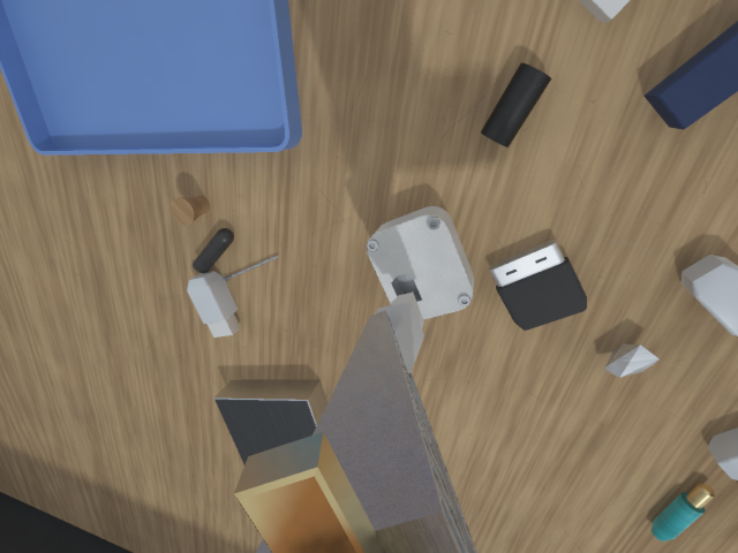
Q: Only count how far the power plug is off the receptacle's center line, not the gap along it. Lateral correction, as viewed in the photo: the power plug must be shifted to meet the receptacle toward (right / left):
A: Left
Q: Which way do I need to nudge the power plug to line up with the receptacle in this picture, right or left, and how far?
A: Left, 4.9 mm
